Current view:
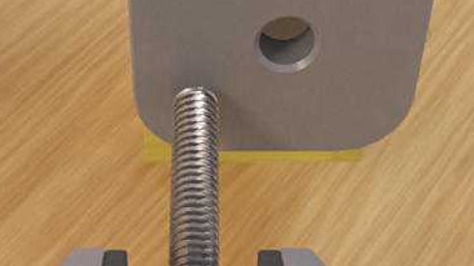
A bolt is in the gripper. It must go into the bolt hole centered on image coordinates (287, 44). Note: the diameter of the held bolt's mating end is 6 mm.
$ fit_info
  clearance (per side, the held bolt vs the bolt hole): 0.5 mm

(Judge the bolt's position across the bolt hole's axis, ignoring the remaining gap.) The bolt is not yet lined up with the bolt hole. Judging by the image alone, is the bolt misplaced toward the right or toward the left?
Toward the left
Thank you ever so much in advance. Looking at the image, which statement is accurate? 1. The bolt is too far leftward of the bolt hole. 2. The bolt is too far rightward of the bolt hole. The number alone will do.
1
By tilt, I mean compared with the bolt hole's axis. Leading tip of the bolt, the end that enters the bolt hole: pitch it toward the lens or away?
Away
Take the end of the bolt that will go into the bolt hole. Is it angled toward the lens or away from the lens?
Toward the lens
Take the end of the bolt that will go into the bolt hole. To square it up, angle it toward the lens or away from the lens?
Away from the lens
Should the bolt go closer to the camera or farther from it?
Closer
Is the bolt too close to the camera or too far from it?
Too far
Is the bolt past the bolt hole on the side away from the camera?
Yes
